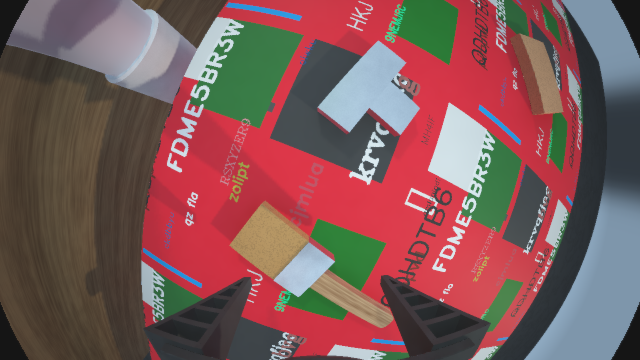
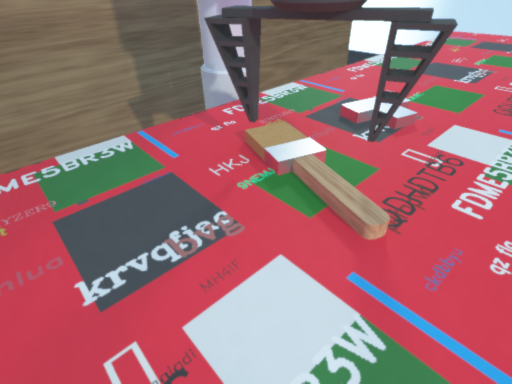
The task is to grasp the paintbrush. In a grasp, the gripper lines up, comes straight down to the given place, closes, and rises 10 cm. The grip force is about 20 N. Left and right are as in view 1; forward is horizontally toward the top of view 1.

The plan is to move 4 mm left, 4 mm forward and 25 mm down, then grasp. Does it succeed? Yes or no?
No
